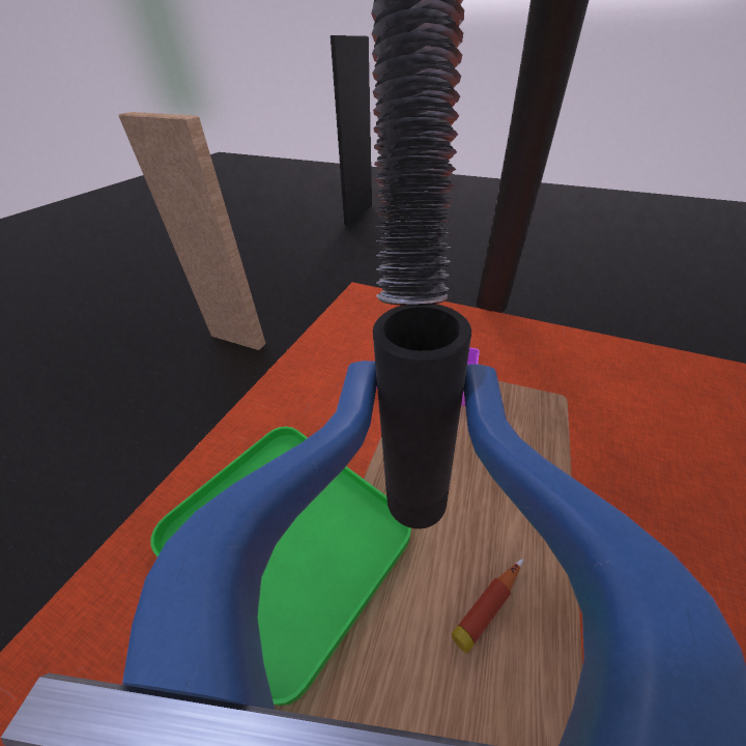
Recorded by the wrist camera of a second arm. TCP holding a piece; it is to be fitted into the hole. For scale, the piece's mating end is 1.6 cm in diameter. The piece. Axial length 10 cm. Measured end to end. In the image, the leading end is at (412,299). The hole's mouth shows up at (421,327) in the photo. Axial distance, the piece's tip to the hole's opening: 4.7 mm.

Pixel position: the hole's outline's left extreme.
(383,327)

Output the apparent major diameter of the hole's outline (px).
76 px

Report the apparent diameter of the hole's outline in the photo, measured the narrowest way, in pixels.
44 px

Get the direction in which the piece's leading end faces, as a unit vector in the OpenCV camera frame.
[0.02, 0.93, 0.36]

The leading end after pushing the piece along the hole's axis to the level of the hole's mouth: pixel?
(412,317)

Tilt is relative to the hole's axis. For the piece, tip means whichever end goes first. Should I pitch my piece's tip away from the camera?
Yes.

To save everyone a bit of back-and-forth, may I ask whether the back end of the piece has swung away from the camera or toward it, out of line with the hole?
Away

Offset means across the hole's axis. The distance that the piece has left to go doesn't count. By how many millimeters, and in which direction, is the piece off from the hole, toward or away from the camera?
4 mm away from the camera
